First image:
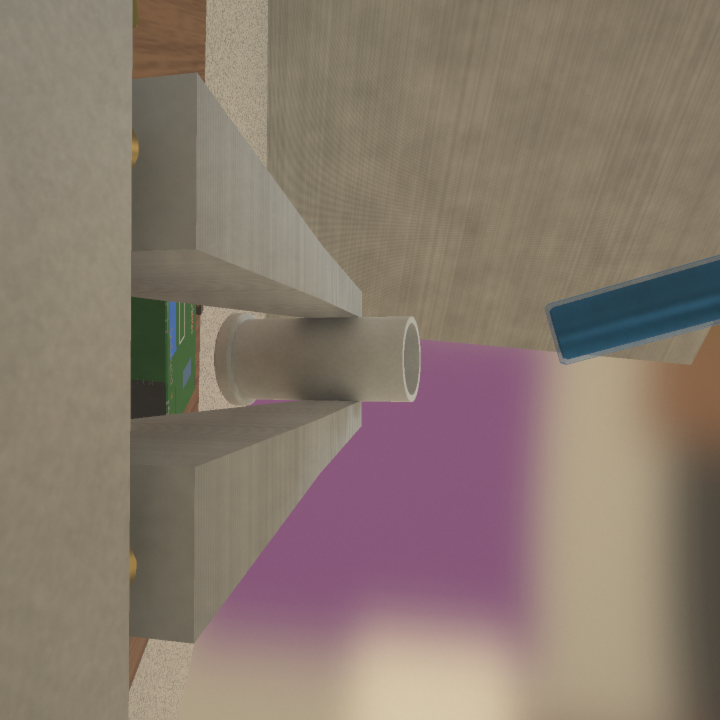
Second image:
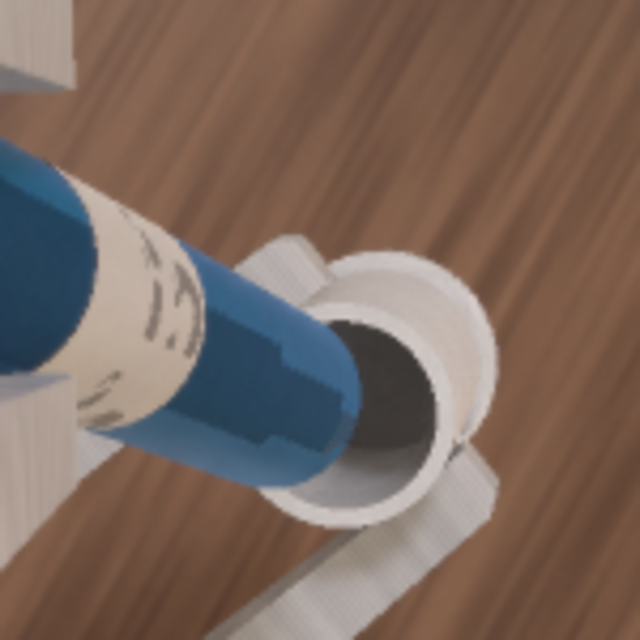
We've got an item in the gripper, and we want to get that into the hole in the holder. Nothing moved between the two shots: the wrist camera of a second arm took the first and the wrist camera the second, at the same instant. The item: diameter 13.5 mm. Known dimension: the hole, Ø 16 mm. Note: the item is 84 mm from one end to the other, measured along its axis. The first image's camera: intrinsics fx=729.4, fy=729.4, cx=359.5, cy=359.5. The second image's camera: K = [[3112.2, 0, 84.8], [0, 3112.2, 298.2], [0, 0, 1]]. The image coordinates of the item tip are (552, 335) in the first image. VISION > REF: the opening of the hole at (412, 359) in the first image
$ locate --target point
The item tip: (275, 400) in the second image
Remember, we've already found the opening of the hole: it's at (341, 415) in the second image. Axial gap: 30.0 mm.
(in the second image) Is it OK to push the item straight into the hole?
No. Swing the item's rear end 8 deg right and 13 deg down in the image, pivoting on its tip. Move the item 2 mm right and 5 mm down in the image. Then push it straight in.
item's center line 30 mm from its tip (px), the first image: (700, 294)
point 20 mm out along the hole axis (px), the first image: (503, 359)
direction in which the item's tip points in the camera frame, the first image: [-0.93, 0.27, 0.24]
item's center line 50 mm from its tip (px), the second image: (58, 301)
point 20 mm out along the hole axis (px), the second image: (316, 446)
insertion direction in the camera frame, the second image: [0.18, -0.08, 0.98]
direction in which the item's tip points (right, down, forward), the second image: [0.31, 0.15, 0.94]
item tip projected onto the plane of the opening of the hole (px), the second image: (317, 358)
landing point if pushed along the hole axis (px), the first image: (413, 336)
